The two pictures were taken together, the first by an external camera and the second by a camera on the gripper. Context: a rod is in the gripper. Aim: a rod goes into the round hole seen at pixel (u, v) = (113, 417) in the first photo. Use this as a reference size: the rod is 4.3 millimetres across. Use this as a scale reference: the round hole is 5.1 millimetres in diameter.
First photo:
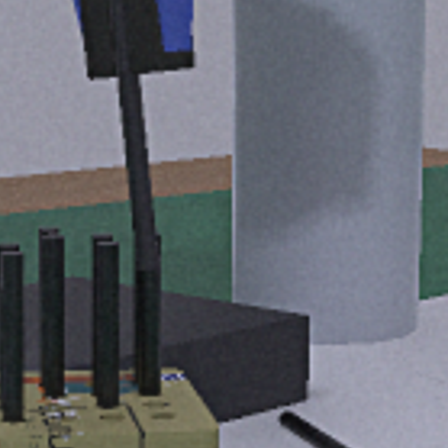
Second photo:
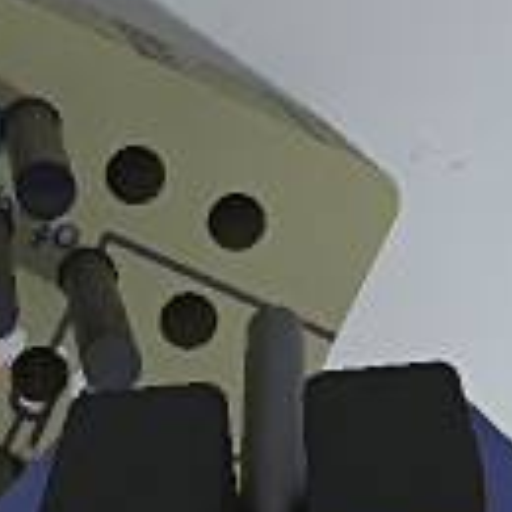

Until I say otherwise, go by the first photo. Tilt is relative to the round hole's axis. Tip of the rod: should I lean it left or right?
Left.
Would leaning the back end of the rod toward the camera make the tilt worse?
No
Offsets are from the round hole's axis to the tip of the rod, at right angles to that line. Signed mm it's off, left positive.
-6.6 mm
